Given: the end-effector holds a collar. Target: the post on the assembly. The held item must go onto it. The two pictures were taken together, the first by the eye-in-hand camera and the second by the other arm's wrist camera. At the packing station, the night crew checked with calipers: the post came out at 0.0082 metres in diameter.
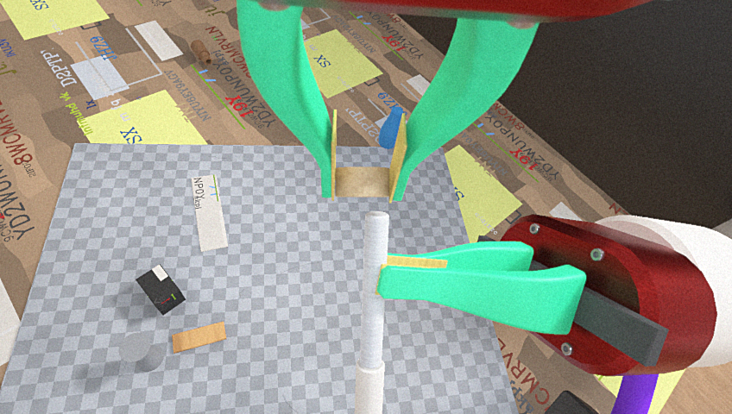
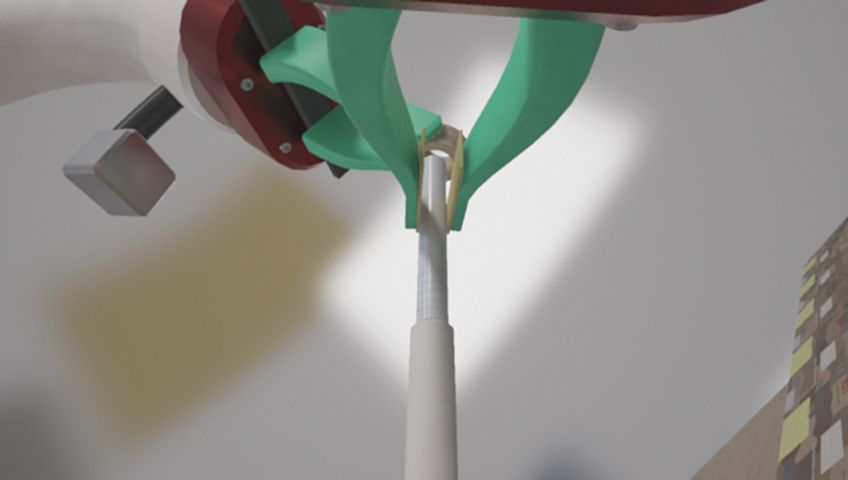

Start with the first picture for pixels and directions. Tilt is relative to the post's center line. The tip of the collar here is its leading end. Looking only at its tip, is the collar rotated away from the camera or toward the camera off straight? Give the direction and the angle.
Toward the camera, 11°
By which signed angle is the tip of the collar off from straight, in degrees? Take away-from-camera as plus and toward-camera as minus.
-11°
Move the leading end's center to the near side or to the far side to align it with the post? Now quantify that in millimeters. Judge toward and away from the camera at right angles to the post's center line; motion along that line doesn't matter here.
Far side, 0.3 mm
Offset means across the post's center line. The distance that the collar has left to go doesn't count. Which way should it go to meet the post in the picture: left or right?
Right
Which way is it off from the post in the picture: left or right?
Left
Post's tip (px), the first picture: (377, 213)
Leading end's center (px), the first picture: (362, 196)
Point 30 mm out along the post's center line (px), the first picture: (381, 125)
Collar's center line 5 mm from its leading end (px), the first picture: (362, 182)
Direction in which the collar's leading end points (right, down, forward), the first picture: [0.00, 1.00, 0.05]
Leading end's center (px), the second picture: (436, 163)
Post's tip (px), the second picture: (433, 163)
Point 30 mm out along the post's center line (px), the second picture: (433, 106)
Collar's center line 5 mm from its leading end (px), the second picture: (439, 153)
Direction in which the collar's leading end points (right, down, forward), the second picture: [-0.22, 0.78, -0.58]
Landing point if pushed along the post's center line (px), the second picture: (436, 175)
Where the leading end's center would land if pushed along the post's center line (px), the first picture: (361, 213)
